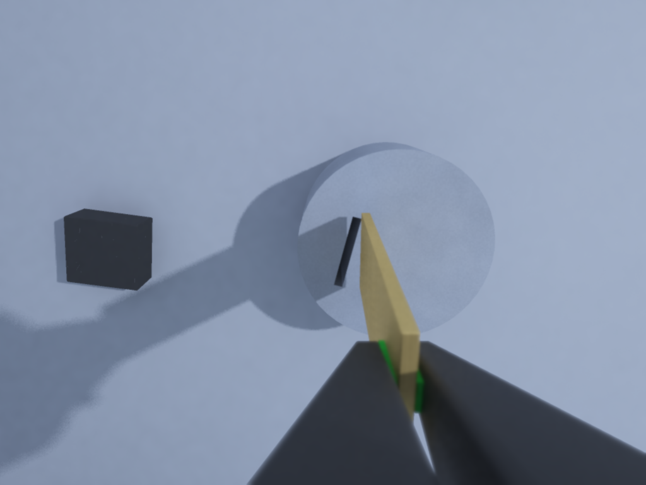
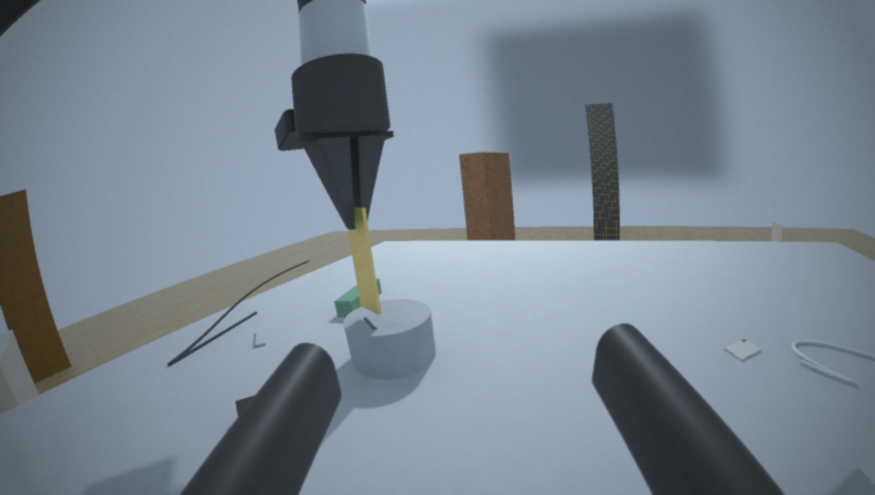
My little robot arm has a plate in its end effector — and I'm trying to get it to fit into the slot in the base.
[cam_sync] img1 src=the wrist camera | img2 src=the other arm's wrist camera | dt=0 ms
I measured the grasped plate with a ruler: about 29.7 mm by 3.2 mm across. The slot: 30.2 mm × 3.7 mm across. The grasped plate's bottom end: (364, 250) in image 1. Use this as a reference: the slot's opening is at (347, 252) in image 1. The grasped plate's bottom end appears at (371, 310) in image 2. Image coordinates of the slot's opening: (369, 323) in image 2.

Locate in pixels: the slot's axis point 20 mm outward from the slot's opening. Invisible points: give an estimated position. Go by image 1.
(349, 270)
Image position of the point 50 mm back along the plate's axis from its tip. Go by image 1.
(379, 308)
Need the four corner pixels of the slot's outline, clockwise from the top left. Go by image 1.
(352, 216), (361, 218), (342, 286), (333, 284)
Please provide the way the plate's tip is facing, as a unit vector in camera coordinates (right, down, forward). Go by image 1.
[0.01, -0.29, 0.96]
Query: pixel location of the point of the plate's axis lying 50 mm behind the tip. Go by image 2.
(361, 255)
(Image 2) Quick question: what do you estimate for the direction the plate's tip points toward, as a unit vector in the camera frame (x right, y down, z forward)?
[0.11, 0.97, 0.22]
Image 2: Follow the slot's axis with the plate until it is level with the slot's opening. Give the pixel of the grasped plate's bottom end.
(372, 319)
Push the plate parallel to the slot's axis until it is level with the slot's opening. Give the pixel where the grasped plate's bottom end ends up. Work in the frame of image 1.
(362, 243)
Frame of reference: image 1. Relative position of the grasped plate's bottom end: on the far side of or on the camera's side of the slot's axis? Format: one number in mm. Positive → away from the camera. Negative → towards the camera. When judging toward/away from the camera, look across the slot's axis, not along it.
-3
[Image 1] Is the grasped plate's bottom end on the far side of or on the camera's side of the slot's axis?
camera's side
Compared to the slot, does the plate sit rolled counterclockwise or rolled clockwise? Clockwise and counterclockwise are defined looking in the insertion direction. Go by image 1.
counterclockwise
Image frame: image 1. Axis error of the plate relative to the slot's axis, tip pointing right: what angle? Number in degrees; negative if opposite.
0.0
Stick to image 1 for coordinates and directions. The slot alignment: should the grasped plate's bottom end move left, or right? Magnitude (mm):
left, 7 mm
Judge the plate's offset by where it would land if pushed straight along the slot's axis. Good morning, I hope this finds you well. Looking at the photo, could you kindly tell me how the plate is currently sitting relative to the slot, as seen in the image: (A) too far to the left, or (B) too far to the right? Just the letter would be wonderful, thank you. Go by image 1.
B
